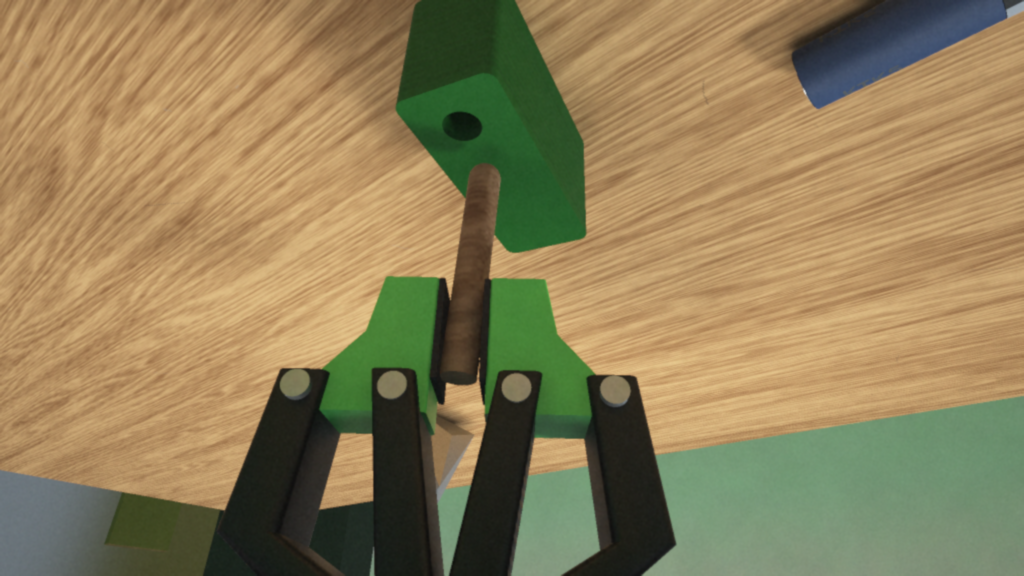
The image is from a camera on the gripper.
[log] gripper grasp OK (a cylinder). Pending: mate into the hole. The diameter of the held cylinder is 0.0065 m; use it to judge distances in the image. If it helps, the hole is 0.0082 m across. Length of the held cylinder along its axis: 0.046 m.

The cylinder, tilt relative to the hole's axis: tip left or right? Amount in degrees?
right, 2.5 degrees
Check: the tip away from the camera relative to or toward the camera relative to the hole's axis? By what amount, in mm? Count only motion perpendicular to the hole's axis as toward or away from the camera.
away, 5.5 mm
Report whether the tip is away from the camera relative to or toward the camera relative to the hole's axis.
away
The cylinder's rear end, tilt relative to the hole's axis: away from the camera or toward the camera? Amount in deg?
away, 0.5 degrees
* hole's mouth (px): [462, 126]
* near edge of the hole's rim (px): [463, 111]
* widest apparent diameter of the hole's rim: 41 px
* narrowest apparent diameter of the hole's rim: 29 px
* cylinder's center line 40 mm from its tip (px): [462, 343]
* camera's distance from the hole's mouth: 12.8 cm
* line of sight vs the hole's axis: 45.4 degrees
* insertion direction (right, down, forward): [0.04, -0.86, 0.50]
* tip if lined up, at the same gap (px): [460, 145]
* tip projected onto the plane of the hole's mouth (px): [487, 148]
